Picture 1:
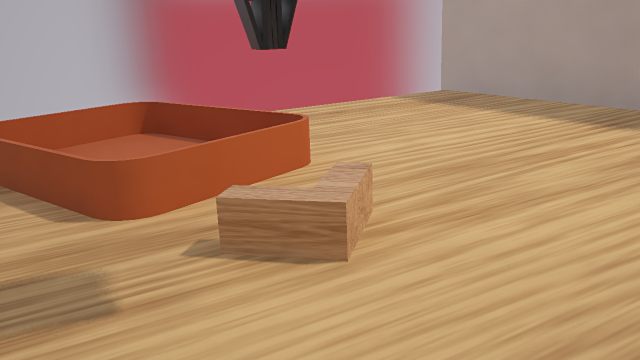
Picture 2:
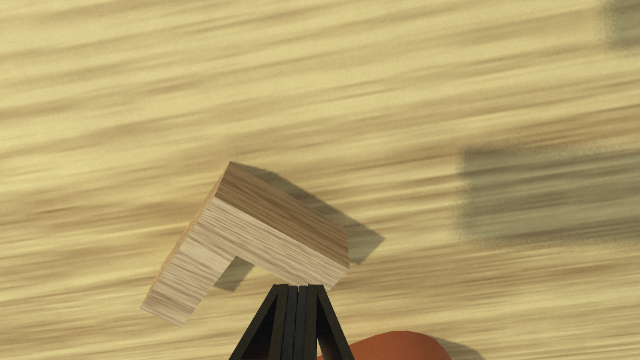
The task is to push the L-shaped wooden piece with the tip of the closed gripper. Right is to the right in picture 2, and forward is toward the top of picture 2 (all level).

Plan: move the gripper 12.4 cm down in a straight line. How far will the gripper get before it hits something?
About 11.8 cm
